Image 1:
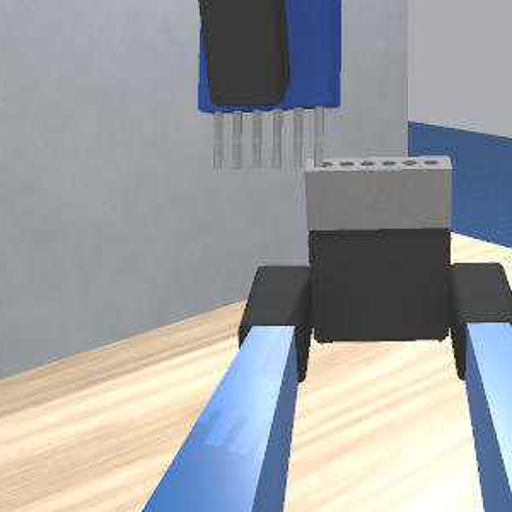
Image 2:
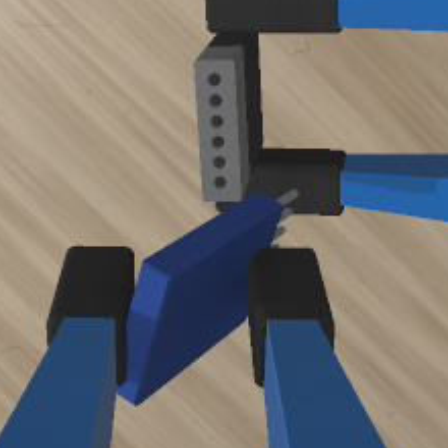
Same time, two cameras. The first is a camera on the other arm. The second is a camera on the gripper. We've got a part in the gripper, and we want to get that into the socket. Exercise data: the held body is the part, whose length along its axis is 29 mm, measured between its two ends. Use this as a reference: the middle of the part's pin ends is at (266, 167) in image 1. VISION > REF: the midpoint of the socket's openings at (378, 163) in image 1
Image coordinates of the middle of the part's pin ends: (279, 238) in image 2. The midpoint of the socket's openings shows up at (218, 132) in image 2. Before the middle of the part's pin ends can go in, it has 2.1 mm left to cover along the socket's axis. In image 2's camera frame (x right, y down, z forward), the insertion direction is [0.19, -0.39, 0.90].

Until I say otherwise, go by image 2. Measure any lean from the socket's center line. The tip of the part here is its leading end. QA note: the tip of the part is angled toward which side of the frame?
Right

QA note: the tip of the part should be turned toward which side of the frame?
Left

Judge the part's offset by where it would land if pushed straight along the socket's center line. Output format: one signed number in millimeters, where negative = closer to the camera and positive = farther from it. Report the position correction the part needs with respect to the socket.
-9

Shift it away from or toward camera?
Toward

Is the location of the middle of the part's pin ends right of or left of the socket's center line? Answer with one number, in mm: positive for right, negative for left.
11

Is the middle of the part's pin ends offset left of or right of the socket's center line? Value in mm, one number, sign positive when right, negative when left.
11

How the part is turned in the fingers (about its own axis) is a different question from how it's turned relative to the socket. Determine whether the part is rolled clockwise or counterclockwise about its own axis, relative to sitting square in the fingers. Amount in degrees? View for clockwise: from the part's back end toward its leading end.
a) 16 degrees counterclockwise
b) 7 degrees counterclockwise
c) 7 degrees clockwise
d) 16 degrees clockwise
d

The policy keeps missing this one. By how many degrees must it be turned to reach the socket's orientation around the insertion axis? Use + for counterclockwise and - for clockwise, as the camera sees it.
20°

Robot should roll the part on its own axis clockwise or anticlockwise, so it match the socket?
anticlockwise
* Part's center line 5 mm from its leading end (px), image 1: (267, 123)
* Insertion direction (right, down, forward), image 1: [0.02, 0.92, 0.40]
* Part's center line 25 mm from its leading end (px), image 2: (161, 321)
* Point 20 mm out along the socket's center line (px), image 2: (186, 190)
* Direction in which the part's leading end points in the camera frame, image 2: [0.54, -0.34, 0.77]
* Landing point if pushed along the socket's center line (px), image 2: (281, 231)
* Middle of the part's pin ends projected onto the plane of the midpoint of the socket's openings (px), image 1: (267, 185)

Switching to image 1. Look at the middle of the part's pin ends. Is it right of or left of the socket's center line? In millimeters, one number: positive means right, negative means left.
-13
